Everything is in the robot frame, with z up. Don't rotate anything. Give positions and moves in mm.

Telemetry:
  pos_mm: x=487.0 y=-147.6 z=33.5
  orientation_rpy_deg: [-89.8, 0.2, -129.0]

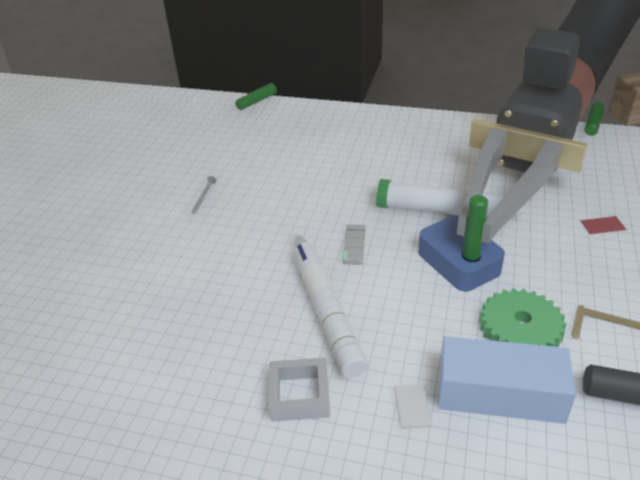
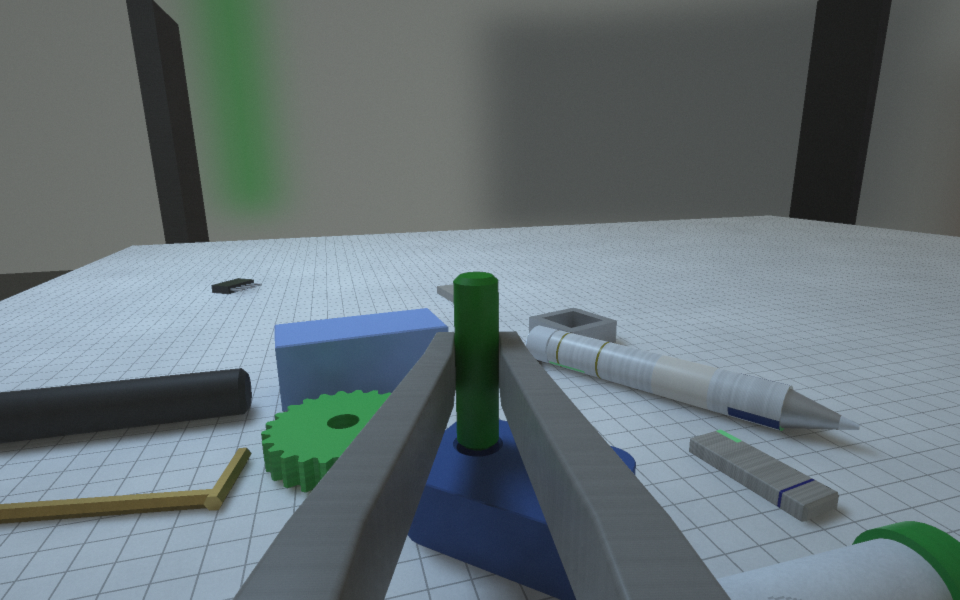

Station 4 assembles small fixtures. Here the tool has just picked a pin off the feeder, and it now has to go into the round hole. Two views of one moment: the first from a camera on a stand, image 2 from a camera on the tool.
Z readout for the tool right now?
33.5 mm
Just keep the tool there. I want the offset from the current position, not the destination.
x=0.0 y=0.0 z=0.0
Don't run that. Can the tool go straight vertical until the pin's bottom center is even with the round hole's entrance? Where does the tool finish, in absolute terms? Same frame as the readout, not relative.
x=487.0 y=-147.6 z=33.3
